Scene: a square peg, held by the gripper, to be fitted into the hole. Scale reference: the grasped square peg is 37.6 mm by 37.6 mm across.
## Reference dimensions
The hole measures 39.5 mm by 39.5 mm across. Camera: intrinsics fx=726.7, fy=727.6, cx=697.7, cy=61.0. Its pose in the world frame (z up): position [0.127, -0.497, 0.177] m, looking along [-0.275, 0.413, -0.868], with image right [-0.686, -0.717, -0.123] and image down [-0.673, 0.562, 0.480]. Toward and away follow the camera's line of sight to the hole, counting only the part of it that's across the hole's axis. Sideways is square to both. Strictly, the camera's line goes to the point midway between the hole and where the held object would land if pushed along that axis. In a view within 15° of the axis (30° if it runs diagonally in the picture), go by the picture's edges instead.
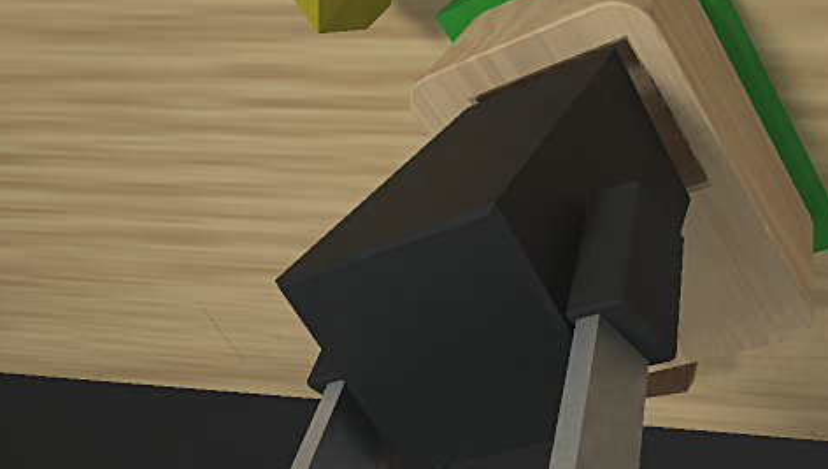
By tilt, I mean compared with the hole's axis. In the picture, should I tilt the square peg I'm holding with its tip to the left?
Yes
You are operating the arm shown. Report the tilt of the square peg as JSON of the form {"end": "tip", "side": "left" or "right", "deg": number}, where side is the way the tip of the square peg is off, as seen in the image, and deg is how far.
{"end": "tip", "side": "right", "deg": 5}
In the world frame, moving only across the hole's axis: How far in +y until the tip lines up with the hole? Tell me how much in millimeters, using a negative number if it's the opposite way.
-1.1
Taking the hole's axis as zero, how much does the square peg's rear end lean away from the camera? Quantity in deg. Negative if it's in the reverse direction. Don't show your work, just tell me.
-8
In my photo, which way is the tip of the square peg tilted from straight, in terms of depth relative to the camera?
Away from the camera
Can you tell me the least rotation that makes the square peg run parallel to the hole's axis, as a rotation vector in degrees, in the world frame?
[-5, -7, 0]
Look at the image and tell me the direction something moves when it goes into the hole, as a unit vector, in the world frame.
[0.00, 0.00, -1.00]
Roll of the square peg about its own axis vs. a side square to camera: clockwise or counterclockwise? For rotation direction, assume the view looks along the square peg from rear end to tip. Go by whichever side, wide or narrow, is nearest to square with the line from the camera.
clockwise
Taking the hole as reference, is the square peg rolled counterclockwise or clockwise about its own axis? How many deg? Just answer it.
0°
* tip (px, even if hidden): x=580, y=151
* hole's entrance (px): x=591, y=142
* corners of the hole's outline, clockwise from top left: x=473, y=100, x=625, y=40, x=708, y=183, x=563, y=228
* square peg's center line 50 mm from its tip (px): x=486, y=294
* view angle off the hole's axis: 38°
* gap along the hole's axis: 3.7 mm
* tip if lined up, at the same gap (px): x=587, y=152
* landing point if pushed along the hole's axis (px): x=584, y=141
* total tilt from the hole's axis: 9°
